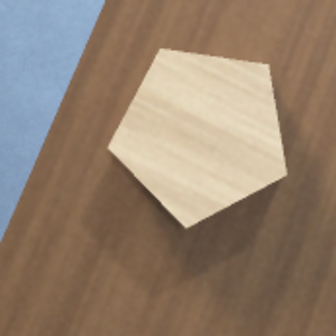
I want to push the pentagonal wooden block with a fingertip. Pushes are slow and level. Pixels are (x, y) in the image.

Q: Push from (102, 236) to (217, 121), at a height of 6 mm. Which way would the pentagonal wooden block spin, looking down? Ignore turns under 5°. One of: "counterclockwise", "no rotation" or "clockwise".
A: no rotation
